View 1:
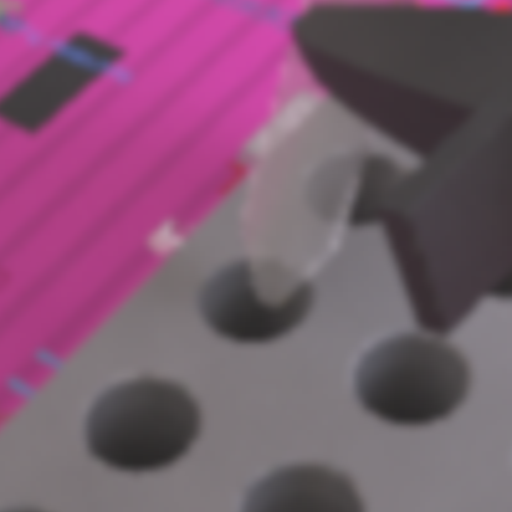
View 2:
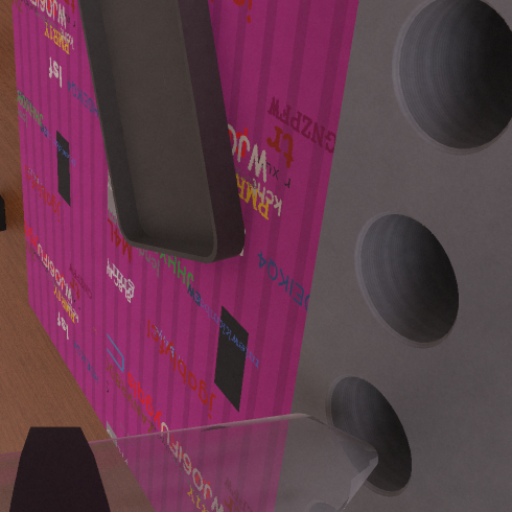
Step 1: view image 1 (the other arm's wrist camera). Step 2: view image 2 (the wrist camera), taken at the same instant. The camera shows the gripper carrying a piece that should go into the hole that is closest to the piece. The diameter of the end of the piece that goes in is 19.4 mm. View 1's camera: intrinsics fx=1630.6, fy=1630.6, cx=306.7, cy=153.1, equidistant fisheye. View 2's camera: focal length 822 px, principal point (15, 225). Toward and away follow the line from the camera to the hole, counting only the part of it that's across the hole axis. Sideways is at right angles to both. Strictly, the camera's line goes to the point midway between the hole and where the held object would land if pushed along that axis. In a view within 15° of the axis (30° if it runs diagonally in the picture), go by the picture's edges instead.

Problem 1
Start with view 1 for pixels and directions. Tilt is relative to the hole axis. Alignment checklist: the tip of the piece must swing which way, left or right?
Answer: right

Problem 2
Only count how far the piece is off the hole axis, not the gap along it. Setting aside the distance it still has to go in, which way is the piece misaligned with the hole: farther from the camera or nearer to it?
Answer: Nearer

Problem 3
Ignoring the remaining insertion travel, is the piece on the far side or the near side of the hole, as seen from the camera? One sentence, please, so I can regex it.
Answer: It is on the near side.

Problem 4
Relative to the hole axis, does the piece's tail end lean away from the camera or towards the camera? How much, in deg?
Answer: Away, 11°
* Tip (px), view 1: (269, 298)
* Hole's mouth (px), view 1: (254, 297)
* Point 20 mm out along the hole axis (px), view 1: (248, 230)
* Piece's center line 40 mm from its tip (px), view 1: (318, 134)
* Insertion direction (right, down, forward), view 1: [0.04, 0.71, 0.70]
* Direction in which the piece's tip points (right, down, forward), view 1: [-0.25, 0.82, 0.52]
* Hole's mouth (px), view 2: (365, 434)
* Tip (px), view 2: (367, 455)
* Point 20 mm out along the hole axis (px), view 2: (278, 463)
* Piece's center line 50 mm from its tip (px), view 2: (168, 493)
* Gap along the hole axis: 2.9 mm
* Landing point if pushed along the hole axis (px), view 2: (379, 451)
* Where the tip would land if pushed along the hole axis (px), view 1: (270, 307)
